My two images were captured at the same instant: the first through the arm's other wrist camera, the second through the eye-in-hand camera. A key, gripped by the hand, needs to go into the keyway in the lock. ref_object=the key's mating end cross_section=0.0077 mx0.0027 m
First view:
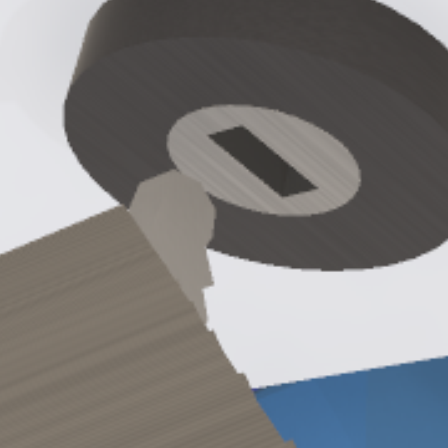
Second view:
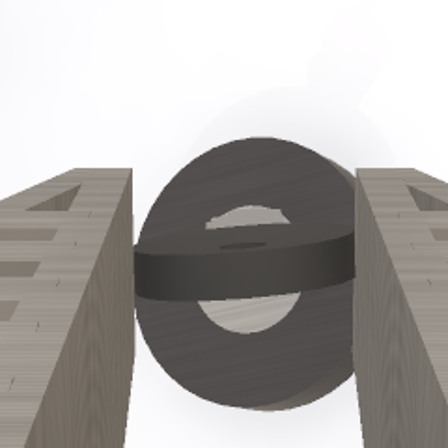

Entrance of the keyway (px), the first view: (262, 161)
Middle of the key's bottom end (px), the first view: (191, 202)
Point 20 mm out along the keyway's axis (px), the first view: (203, 426)
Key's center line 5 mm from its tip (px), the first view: (178, 237)
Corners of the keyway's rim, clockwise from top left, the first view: (205, 134), (242, 124), (319, 188), (282, 197)
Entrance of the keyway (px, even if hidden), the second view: (248, 268)
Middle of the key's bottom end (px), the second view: (244, 221)
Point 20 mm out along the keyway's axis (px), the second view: (157, 238)
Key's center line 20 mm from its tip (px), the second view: (244, 244)
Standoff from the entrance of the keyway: 3.6 mm
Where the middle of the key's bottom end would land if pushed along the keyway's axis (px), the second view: (258, 227)
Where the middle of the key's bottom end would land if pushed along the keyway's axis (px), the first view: (201, 159)

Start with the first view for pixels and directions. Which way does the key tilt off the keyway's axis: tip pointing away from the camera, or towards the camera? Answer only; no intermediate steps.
Away

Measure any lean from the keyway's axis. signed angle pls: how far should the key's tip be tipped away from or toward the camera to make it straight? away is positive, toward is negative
-30.7°

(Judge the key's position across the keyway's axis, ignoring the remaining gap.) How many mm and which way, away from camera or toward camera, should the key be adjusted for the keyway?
1.8 mm toward the camera.

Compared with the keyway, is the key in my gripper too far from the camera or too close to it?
It's too far from the camera.

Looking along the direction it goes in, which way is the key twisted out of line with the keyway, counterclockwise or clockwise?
It's twisted 7.2° clockwise out of line.

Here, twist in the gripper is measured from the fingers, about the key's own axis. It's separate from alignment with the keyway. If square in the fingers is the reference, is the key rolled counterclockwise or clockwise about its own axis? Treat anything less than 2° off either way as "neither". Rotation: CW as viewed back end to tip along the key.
Counterclockwise
